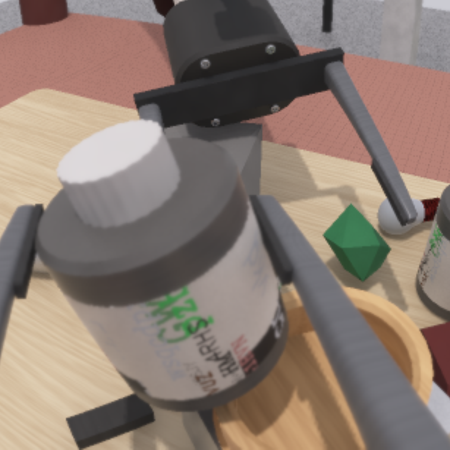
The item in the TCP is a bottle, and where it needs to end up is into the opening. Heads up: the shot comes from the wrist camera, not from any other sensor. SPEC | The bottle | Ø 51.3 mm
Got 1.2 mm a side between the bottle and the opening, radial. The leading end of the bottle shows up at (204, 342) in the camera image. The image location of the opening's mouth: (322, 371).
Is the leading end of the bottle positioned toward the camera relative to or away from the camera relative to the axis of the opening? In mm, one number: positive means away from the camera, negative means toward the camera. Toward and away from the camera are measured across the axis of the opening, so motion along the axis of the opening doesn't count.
+12.3
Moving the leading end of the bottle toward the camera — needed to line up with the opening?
yes
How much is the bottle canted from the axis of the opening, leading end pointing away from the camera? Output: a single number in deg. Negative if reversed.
-6
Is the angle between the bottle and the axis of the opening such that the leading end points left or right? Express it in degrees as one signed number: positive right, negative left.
+9
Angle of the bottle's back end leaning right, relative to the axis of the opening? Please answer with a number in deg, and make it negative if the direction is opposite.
-9
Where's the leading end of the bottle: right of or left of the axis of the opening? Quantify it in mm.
left, 33.1 mm
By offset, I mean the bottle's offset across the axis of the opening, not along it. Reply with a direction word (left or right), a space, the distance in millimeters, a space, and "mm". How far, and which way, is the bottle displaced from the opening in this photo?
left 33.1 mm
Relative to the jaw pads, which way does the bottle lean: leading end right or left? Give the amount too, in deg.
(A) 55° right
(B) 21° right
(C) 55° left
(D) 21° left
B
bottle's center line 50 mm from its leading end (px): (140, 215)
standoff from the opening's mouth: 6.9 mm
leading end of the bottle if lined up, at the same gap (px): (323, 360)
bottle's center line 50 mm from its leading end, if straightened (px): (171, 224)
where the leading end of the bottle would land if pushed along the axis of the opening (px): (207, 353)
